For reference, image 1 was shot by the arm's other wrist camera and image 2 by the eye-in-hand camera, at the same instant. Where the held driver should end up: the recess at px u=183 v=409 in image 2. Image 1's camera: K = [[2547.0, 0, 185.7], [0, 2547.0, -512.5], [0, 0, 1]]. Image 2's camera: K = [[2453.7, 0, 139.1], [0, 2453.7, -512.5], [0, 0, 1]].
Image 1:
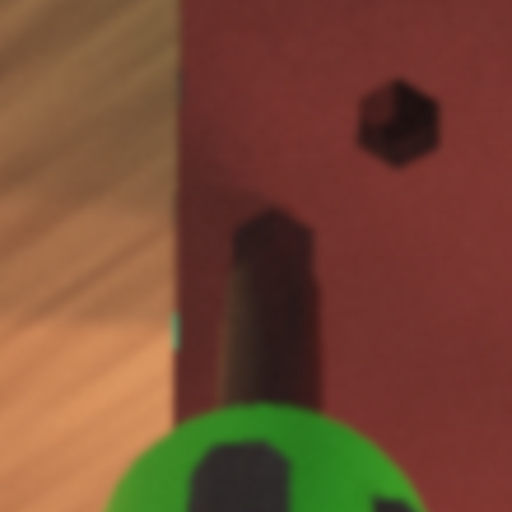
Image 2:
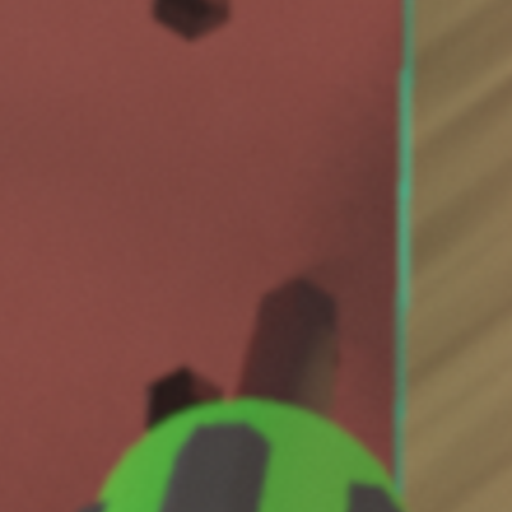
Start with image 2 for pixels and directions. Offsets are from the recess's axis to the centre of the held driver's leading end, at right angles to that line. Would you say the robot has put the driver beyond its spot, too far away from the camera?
No
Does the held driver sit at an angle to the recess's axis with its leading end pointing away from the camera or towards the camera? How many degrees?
Away, 3°
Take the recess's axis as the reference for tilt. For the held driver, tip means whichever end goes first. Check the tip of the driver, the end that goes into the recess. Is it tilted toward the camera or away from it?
Away from it
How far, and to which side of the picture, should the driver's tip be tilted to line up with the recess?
2° to the left
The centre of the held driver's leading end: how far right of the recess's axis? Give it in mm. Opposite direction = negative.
+8.9
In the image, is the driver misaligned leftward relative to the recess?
No
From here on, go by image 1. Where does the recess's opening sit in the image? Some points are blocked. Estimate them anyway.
[398, 123]
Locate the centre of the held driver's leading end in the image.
[274, 249]
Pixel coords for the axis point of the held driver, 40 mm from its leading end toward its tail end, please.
[267, 476]
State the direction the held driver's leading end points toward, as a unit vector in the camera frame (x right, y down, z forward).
[0.05, -0.07, 1.00]
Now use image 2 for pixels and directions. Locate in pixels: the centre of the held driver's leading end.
[299, 319]
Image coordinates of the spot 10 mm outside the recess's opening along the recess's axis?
[175, 456]
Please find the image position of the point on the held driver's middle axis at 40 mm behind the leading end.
[267, 494]
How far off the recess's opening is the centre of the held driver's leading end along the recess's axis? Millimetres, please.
3.8 mm
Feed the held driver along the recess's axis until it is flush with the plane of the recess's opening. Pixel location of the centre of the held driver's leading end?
[300, 303]
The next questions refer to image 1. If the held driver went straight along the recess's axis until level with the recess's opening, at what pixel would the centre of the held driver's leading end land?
[276, 235]
